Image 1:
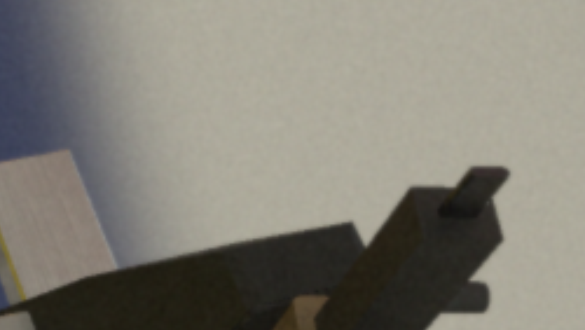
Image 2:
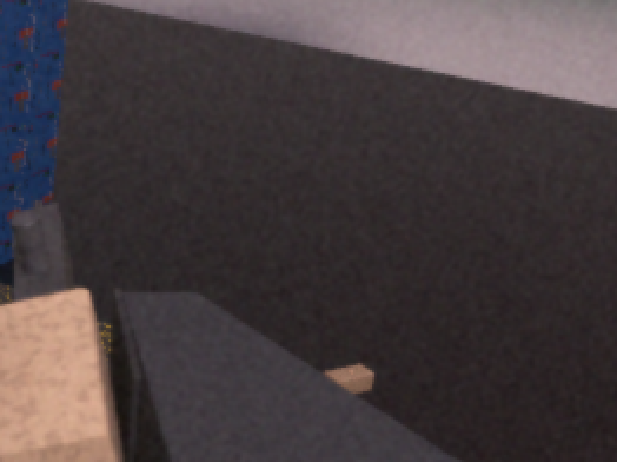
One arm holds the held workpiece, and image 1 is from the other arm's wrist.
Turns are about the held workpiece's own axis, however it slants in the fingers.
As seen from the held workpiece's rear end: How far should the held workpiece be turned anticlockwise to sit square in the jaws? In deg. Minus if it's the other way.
-15
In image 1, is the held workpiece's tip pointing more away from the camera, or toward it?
toward
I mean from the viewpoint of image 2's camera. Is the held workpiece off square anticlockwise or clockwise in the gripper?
anticlockwise
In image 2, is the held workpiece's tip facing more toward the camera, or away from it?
away
